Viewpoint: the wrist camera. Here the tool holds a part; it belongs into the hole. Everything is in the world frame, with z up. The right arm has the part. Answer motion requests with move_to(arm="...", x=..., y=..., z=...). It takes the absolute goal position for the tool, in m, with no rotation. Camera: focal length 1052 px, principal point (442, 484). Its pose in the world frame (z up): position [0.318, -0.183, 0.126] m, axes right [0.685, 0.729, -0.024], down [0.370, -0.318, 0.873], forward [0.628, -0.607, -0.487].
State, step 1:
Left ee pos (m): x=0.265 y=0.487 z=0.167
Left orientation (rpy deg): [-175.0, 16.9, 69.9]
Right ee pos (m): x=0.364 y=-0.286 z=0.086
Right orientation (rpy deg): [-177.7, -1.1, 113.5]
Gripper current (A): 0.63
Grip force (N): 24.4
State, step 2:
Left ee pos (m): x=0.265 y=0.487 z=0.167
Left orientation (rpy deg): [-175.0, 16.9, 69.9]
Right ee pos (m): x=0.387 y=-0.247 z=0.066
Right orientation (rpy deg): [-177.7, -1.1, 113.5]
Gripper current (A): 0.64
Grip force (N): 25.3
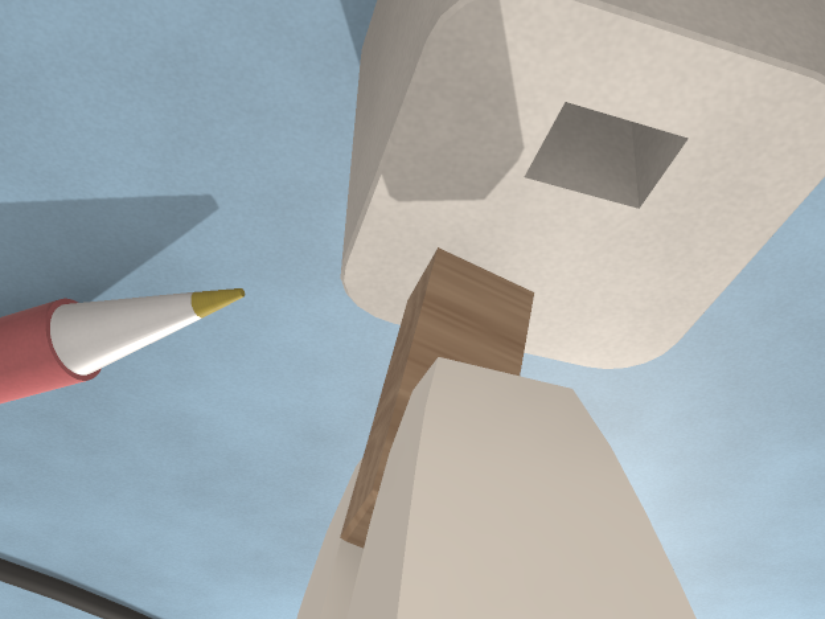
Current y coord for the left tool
0.487 m
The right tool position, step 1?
x=0.364 y=-0.286 z=0.086
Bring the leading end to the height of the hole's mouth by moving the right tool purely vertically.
move_to(arm="right", x=0.387, y=-0.247, z=0.060)
